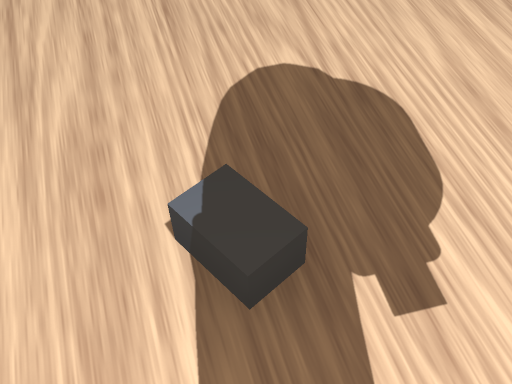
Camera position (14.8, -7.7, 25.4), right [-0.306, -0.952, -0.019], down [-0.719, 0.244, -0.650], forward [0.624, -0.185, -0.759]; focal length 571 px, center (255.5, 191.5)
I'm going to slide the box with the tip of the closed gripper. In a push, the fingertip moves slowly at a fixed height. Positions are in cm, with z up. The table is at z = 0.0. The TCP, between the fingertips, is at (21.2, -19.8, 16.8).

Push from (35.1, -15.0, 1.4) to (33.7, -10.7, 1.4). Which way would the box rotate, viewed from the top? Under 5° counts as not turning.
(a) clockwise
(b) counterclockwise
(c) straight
b
